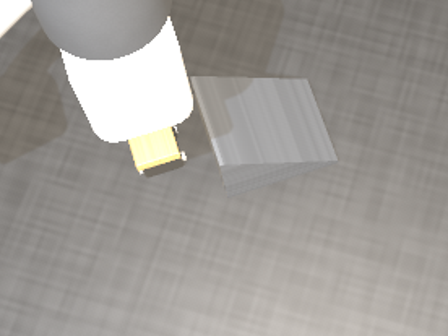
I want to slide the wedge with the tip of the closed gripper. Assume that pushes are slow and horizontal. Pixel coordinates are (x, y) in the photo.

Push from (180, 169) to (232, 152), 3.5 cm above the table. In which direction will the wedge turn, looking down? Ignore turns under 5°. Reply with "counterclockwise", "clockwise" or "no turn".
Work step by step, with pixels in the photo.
In the photo, it goes mostly right.
The center of mass is at (250, 131). Projected to the push's height, it's at (248, 116).
The push's line passes below the center of mass.
Pushing right, below the center of mass, turns it counterclockwise.
Answer: counterclockwise
